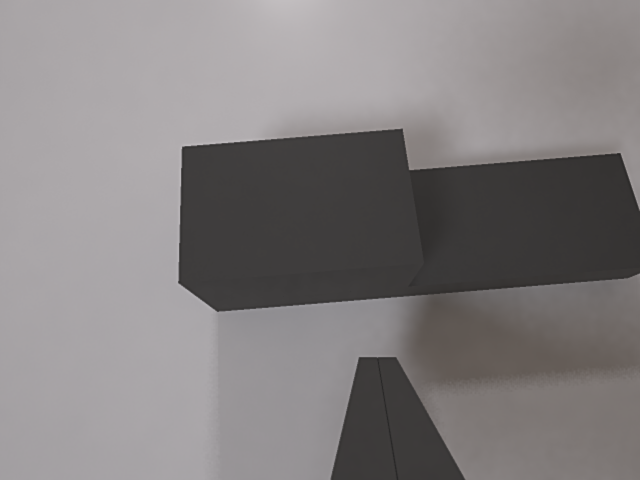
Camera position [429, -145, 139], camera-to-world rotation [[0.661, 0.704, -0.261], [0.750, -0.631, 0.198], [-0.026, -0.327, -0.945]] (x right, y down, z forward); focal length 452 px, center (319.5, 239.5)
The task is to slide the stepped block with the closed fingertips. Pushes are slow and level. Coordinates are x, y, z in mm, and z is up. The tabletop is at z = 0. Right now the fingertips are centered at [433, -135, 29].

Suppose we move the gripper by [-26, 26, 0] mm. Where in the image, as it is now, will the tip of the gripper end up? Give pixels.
[378, 234]

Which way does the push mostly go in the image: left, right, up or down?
up

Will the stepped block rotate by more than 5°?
No.

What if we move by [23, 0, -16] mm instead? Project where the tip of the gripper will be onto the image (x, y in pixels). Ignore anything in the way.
[432, 454]

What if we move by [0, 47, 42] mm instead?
[607, 173]

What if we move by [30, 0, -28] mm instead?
[442, 471]

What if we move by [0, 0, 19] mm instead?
[384, 378]

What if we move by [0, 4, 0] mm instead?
[387, 370]
